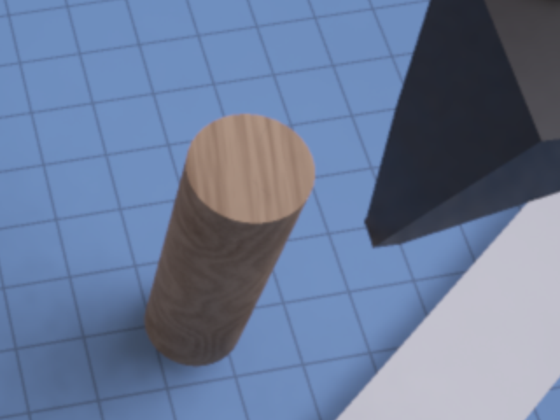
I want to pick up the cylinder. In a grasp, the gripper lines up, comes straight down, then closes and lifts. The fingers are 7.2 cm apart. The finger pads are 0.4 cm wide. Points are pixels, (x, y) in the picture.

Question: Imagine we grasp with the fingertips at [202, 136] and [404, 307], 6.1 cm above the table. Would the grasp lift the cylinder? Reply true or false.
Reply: false
